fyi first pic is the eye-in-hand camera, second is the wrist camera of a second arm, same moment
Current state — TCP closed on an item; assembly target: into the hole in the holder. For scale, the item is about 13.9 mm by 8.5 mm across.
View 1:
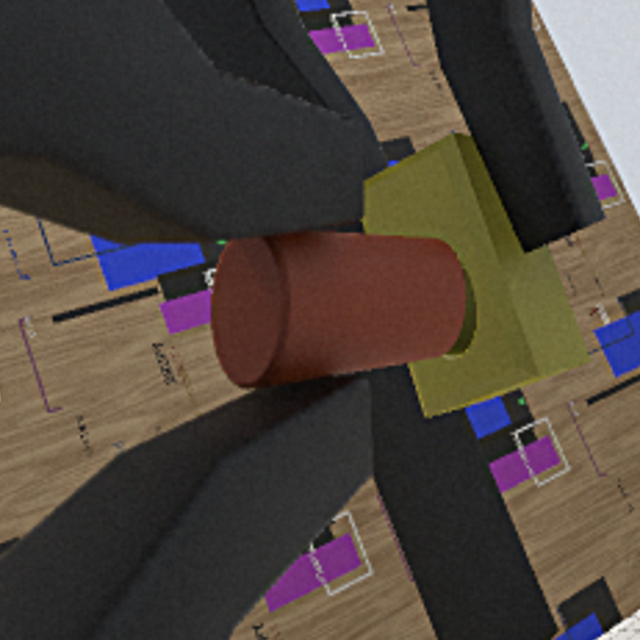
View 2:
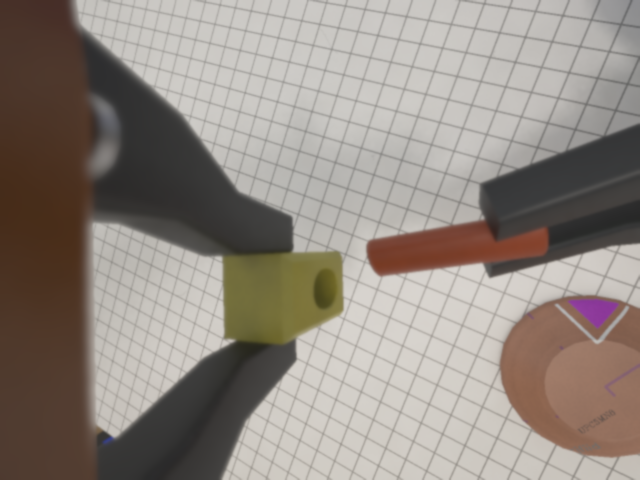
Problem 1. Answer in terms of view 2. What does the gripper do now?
Swing the item's tail end 8° toward the bottom of the picture, pivoting on its leading end. Twist it 22° anticlockwise, as seen from its tail end. Move the item 7.4 mm toward the bottom of the picture and 1.3 mm nearer to the camera. Then guide it straight in.
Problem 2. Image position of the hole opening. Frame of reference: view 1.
(438, 297)
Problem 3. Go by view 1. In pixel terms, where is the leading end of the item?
(435, 297)
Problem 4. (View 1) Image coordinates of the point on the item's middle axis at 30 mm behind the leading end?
(287, 305)
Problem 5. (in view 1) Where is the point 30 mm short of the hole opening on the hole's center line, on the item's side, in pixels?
(283, 314)
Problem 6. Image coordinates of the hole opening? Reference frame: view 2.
(326, 288)
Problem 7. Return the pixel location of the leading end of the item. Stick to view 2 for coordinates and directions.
(374, 258)
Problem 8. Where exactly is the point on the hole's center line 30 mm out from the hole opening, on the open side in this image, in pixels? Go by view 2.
(452, 290)
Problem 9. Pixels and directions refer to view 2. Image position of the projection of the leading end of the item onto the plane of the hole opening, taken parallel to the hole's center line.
(328, 259)
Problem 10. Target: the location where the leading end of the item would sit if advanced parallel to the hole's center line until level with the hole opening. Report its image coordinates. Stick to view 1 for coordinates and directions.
(487, 291)
